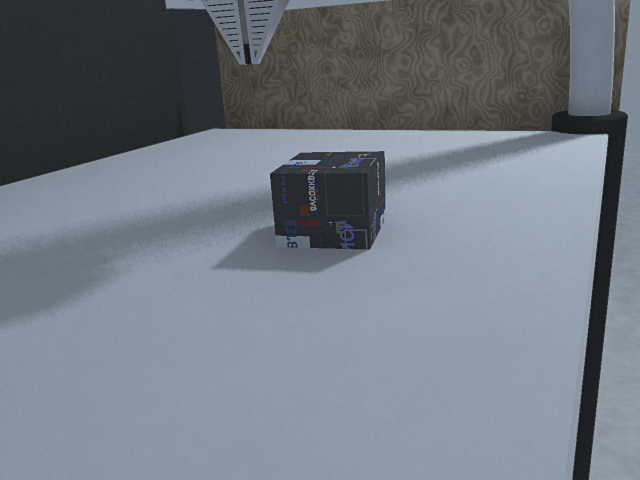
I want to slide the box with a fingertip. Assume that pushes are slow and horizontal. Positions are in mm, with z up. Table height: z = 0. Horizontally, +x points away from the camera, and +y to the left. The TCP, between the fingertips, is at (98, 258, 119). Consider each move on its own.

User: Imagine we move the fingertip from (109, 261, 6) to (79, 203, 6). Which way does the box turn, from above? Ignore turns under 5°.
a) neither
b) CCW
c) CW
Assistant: c

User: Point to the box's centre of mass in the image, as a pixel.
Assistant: (332, 197)

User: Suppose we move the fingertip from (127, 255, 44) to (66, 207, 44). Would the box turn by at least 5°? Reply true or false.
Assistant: true

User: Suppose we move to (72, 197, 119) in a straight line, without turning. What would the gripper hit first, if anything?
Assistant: Nothing
